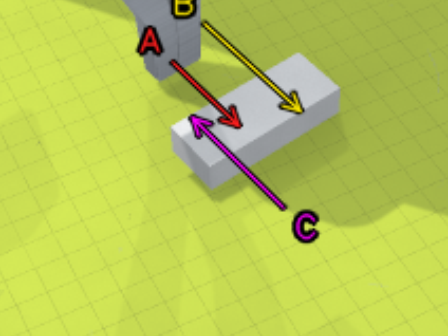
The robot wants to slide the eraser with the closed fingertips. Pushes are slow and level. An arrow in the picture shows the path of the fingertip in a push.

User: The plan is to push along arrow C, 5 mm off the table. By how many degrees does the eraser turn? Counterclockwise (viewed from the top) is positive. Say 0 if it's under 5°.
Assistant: -50
